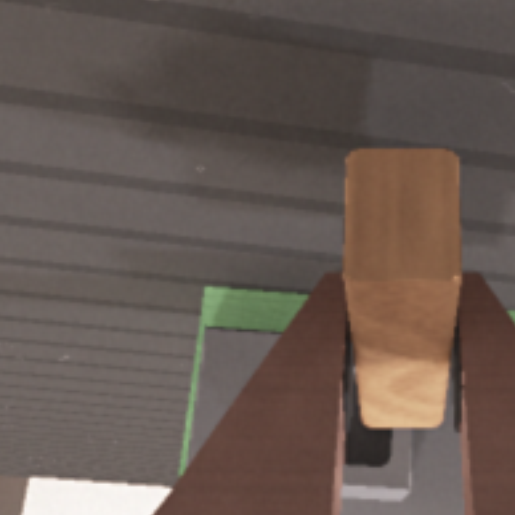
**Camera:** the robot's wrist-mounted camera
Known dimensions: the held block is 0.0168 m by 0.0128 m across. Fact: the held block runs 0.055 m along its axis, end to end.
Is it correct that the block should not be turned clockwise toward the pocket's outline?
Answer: No

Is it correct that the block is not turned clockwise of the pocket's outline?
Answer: Yes

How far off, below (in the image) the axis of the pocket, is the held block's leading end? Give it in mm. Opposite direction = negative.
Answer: -2.6

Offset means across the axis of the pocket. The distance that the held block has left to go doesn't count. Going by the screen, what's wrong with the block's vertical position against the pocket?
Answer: It's high

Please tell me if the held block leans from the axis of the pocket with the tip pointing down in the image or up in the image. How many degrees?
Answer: 7.6° down

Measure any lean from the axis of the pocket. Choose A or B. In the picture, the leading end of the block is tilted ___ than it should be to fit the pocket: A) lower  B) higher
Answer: A

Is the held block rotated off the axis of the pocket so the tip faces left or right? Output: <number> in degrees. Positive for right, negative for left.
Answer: 4.9
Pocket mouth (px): [355, 415]
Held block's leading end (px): [402, 375]
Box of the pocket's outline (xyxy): [312, 363, 396, 468]
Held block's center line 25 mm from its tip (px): [402, 315]
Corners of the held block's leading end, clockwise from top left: [363, 326], [441, 326], [443, 427], [361, 427]
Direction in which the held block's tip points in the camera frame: [0.00, 0.48, 0.88]
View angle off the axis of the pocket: 9.3°
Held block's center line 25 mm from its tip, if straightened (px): [418, 339]
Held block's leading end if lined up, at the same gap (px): [361, 391]
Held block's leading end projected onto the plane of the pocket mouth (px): [391, 401]
